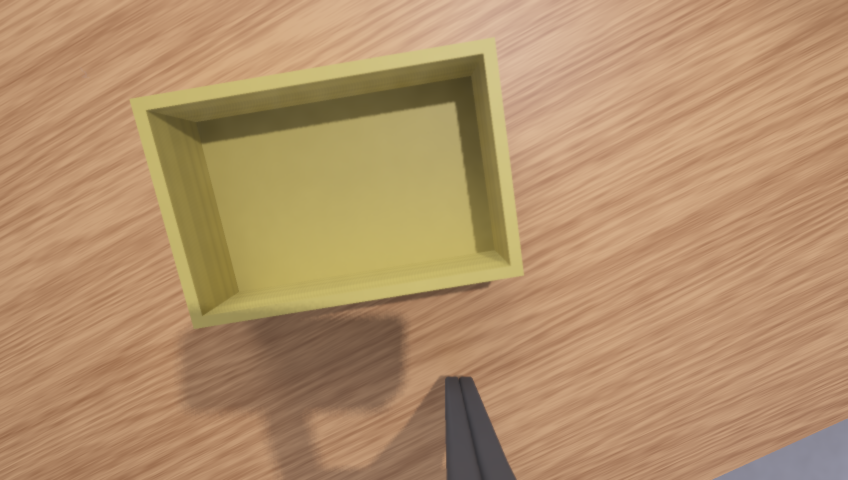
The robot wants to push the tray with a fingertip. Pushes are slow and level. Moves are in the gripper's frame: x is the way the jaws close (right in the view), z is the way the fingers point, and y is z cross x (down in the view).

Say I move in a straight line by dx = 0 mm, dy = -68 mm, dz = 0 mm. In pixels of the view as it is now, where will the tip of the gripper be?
(462, 224)

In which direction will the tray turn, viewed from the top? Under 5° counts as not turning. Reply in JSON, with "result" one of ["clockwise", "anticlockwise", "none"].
{"result": "anticlockwise"}

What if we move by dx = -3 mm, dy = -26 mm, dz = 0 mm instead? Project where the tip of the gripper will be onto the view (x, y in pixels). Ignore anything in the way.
(452, 326)

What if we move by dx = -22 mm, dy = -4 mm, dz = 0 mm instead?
(406, 376)
